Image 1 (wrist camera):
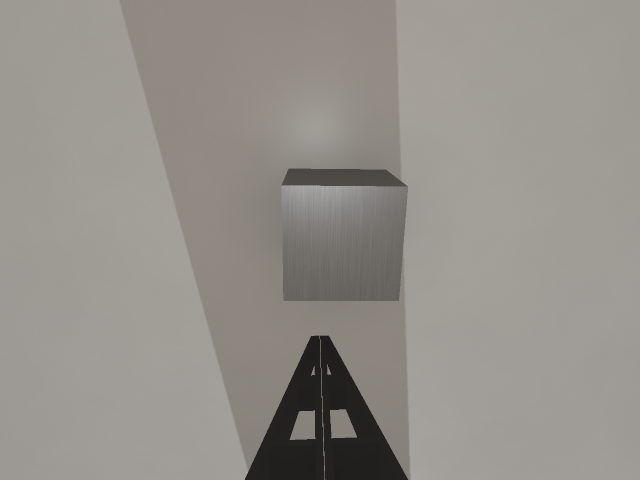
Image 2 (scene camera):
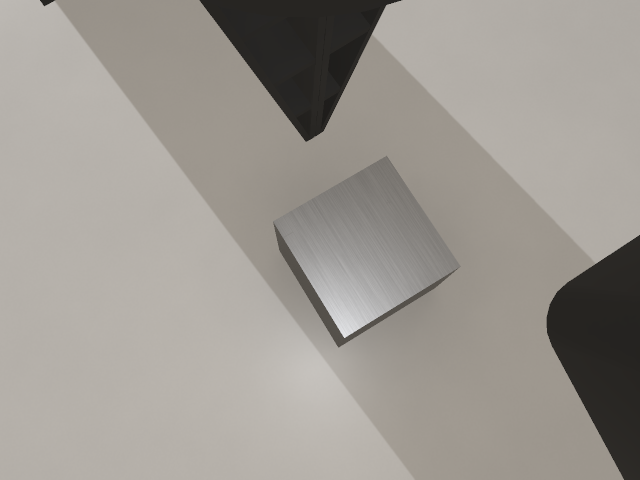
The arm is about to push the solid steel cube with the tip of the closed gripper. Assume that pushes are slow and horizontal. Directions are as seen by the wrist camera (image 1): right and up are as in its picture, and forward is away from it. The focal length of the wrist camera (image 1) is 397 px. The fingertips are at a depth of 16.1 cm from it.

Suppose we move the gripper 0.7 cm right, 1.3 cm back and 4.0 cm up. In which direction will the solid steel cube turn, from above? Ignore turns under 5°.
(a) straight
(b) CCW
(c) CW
a

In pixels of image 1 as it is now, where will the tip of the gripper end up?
[338, 248]

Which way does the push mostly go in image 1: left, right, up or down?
up

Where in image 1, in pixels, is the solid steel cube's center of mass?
[339, 229]

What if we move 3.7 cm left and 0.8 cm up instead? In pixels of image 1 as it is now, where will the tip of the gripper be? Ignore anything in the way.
[230, 326]

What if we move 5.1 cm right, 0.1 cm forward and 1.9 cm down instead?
[444, 392]

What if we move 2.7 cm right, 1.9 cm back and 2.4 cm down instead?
[395, 428]

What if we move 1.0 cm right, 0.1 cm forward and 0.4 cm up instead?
[344, 336]

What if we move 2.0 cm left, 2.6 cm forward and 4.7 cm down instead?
[278, 430]

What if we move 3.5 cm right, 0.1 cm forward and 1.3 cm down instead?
[406, 377]
